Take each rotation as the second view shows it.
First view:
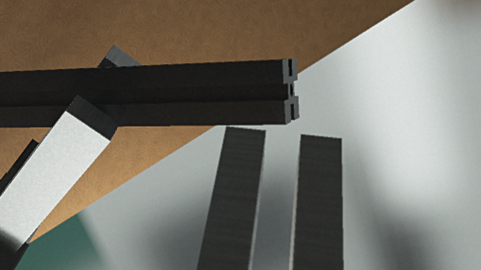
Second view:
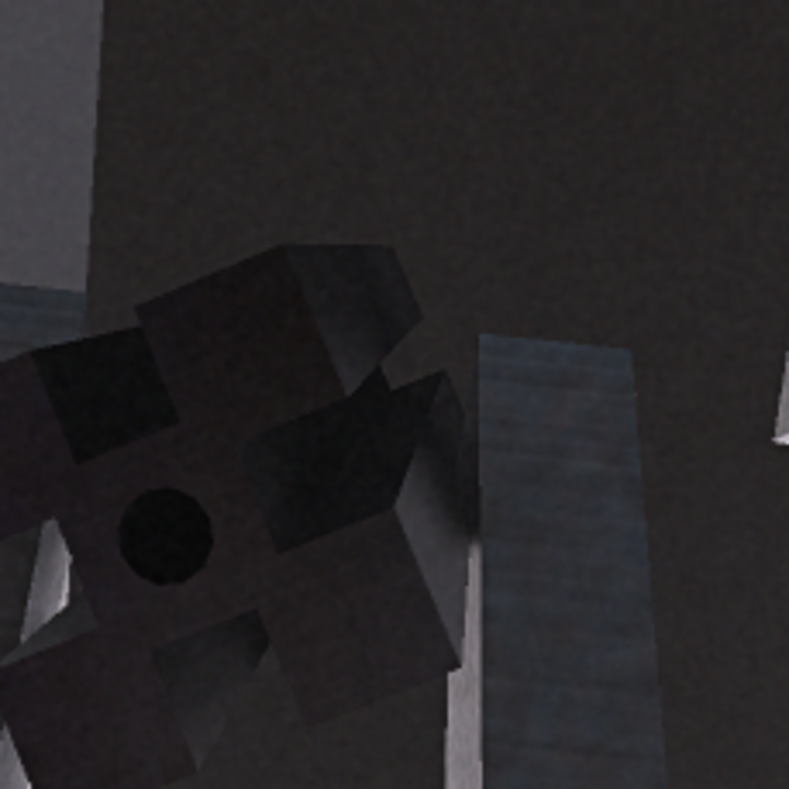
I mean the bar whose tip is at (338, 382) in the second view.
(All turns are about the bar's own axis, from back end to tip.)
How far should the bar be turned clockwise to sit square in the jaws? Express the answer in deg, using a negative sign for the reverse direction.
29

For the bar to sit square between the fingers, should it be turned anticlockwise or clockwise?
clockwise
